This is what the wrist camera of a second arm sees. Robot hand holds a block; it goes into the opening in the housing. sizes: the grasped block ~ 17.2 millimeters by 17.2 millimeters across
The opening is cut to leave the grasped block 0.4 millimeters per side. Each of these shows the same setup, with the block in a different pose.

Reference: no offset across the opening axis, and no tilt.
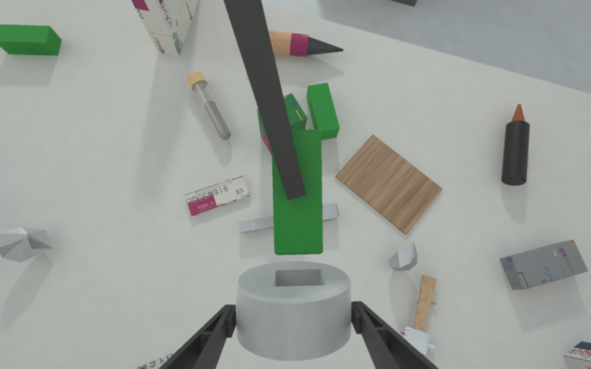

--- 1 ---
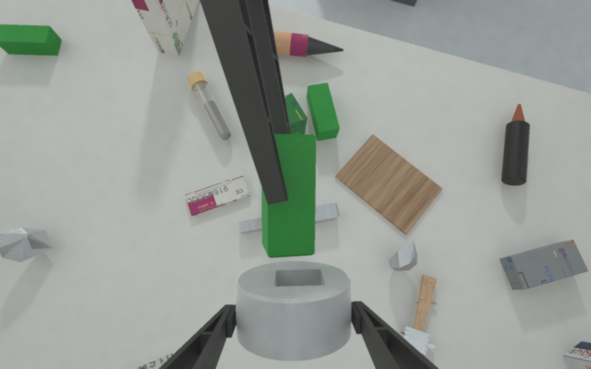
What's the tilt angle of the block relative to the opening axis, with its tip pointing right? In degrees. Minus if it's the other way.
-1

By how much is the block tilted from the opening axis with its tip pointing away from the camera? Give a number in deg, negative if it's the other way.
2

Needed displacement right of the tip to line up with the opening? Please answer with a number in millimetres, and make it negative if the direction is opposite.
4.2

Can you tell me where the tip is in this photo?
[287, 250]

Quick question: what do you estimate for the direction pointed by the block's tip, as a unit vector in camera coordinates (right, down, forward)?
[-0.01, 0.99, 0.11]

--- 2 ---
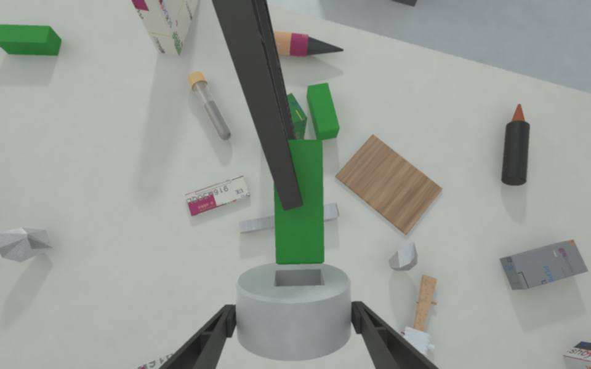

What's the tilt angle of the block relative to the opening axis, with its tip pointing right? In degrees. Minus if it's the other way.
0

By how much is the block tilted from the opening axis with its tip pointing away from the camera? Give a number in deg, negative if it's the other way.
0

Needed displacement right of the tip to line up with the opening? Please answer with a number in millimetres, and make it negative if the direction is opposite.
-0.4

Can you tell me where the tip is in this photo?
[299, 258]

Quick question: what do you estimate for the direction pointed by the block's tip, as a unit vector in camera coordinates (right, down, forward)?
[0.02, 1.00, 0.08]

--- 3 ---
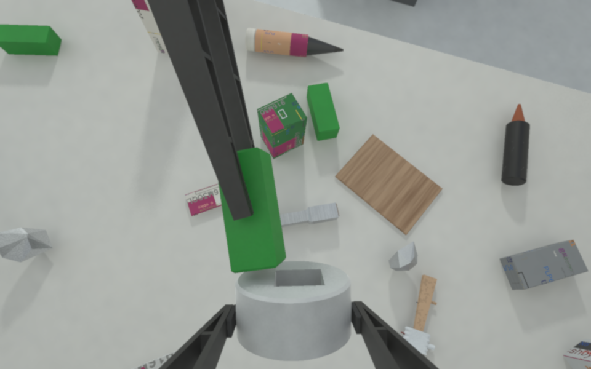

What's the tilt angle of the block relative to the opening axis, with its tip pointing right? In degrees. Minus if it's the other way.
7

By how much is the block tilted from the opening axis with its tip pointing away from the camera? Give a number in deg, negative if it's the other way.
-9

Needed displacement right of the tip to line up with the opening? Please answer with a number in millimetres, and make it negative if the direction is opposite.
14.4

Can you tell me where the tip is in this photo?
[260, 266]

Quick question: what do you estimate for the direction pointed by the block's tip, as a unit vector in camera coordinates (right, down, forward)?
[0.16, 0.99, -0.06]

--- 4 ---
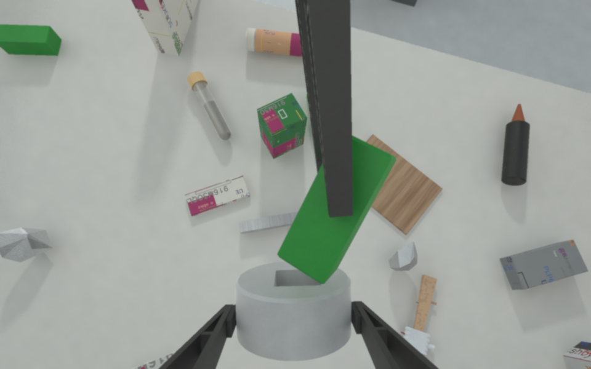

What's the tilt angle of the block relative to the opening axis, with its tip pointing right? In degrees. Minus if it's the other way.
-27

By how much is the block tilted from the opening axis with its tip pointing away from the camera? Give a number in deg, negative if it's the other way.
7

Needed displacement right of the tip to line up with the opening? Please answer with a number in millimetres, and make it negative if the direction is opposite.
-3.0

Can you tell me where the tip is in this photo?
[307, 264]

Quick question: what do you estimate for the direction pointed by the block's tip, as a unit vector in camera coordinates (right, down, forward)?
[-0.43, 0.88, 0.19]
